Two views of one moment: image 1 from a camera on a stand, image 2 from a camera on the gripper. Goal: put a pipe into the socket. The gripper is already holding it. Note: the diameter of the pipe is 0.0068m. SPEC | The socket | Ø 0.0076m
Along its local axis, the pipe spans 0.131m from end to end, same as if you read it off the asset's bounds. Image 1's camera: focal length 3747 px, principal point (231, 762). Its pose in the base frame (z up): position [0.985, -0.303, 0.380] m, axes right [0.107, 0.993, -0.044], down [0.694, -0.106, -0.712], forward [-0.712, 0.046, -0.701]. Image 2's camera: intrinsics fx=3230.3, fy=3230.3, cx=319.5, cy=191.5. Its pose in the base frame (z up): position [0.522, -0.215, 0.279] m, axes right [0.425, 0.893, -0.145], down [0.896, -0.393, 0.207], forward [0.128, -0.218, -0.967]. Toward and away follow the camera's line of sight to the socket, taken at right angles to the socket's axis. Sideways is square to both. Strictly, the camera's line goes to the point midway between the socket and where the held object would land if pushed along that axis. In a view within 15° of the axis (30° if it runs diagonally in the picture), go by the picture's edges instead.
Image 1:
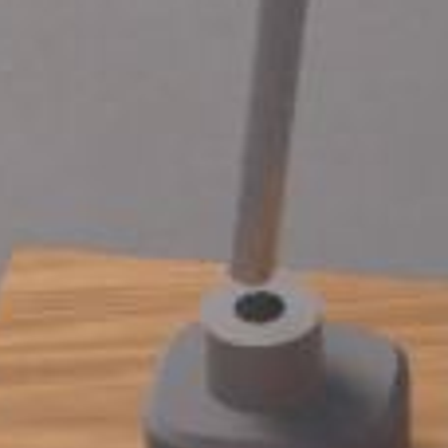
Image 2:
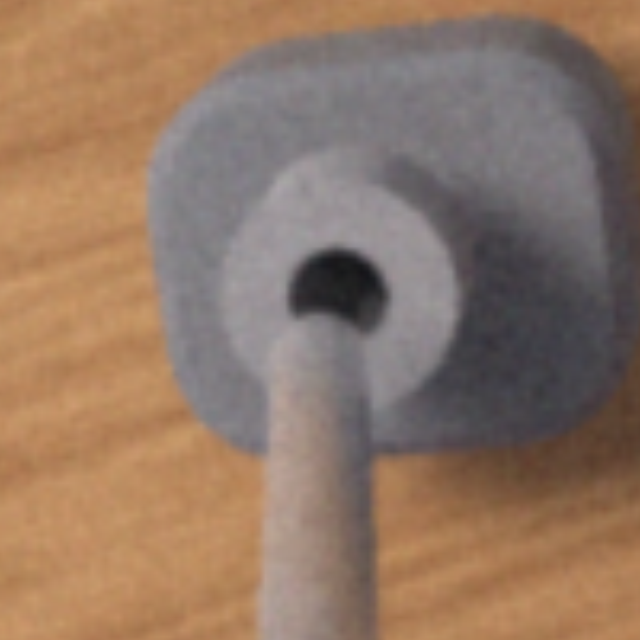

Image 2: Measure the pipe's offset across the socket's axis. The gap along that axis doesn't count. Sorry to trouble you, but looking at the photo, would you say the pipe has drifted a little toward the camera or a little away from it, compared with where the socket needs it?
away
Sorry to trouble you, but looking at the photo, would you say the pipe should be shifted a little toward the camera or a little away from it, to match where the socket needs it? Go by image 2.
toward
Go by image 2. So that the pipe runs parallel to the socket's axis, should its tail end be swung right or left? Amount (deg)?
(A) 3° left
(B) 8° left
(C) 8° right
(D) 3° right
B
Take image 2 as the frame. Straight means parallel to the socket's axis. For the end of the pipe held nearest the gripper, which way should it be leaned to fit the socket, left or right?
left
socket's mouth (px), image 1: (260, 307)
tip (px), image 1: (251, 269)
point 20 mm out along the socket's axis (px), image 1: (254, 193)
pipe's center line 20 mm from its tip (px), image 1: (264, 160)
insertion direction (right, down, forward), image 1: [0.04, 0.71, 0.70]
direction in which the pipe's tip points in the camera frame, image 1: [-0.08, 0.65, 0.76]
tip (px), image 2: (319, 360)
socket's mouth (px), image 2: (338, 297)
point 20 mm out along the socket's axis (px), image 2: (296, 368)
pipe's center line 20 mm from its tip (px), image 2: (319, 451)
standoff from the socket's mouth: 9 mm
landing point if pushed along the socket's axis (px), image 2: (336, 330)
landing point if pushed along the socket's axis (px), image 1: (253, 318)
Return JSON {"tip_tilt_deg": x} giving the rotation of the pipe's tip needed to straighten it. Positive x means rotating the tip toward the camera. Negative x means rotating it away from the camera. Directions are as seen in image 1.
{"tip_tilt_deg": 5}
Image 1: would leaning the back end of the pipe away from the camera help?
yes
